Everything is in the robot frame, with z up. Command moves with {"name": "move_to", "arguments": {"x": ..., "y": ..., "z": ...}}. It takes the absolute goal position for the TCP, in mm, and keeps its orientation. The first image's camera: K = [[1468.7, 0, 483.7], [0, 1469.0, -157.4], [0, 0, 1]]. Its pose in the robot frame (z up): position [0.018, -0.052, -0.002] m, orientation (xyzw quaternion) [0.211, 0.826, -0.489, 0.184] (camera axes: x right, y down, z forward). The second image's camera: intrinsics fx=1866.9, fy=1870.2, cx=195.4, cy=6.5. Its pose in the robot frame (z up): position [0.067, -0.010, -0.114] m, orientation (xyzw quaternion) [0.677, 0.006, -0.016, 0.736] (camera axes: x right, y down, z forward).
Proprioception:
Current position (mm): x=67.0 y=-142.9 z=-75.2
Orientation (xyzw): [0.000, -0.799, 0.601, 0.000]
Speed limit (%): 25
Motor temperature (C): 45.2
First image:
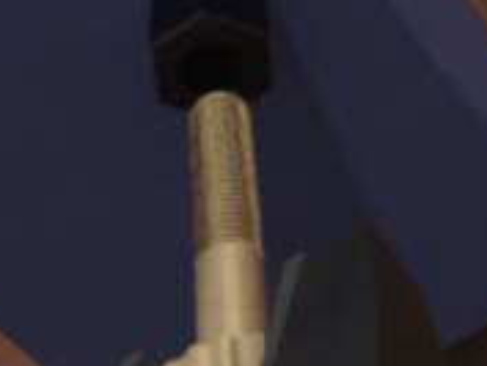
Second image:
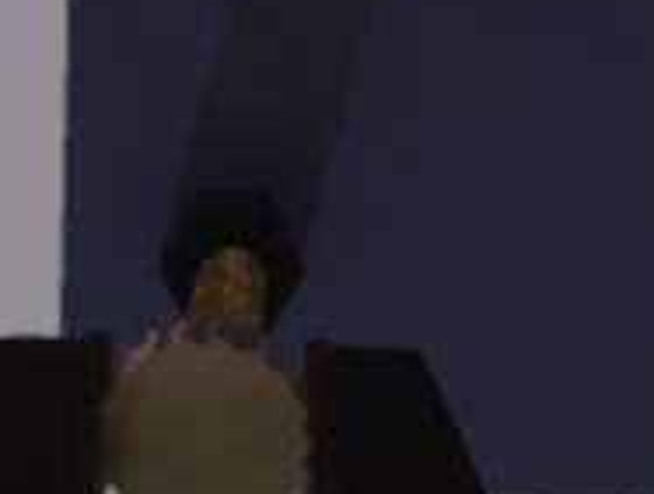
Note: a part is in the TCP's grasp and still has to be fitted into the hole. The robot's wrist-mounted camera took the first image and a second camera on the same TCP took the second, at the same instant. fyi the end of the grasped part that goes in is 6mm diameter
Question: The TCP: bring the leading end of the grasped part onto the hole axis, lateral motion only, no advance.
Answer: {"name": "move_to", "arguments": {"x": 67.1, "y": -142.9, "z": -74.0}}
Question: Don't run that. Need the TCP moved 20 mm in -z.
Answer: {"name": "move_to", "arguments": {"x": 67.0, "y": -142.9, "z": -95.2}}
